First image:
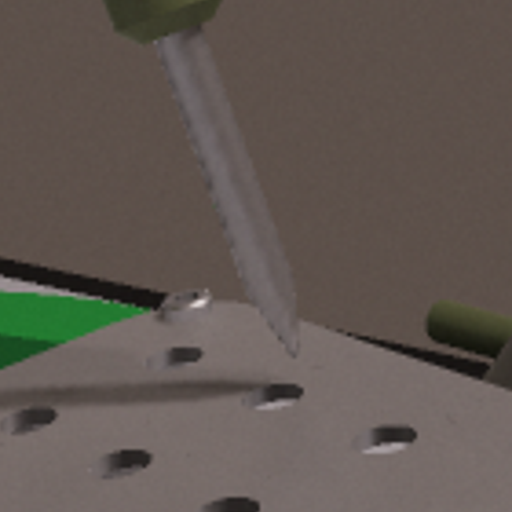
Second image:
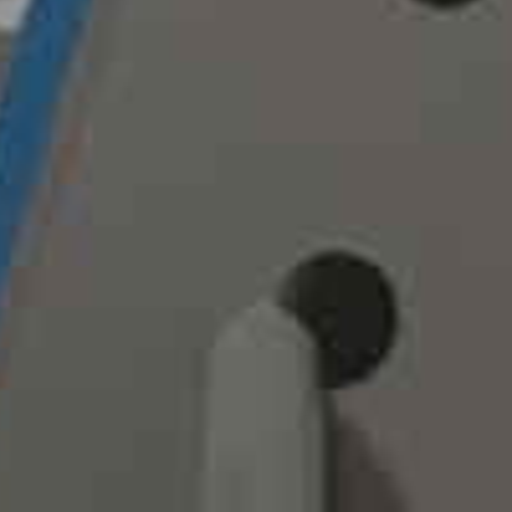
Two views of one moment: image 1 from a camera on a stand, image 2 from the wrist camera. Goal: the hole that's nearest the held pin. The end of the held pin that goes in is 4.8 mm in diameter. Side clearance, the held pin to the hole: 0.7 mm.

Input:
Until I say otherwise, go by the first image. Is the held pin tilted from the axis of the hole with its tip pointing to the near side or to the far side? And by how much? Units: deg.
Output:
14° to the near side
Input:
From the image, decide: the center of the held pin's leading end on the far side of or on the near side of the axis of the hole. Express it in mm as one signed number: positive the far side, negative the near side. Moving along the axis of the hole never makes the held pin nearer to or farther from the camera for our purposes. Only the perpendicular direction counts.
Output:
2
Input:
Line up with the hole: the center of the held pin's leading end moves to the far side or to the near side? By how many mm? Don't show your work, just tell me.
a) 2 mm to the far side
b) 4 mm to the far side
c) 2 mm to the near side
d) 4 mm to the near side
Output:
c
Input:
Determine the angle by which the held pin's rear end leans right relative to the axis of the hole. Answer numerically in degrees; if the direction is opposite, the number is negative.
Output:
-9
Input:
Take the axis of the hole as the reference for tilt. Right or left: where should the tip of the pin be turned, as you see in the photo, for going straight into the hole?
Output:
left
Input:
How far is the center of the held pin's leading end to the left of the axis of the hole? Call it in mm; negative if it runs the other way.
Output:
-3
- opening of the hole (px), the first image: (272, 396)
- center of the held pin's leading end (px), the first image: (296, 357)
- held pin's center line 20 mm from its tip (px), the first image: (225, 163)
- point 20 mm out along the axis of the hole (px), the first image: (234, 202)
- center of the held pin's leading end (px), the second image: (265, 304)
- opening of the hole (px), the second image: (335, 321)
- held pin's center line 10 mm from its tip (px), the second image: (264, 391)
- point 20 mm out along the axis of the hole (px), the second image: (383, 360)
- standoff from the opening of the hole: 3 mm
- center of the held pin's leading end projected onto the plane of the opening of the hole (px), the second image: (260, 299)
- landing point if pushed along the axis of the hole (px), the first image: (301, 383)
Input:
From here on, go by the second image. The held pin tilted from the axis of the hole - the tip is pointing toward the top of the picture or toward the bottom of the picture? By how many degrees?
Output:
16° up
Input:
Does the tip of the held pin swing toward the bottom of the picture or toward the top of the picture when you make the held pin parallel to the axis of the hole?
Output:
down
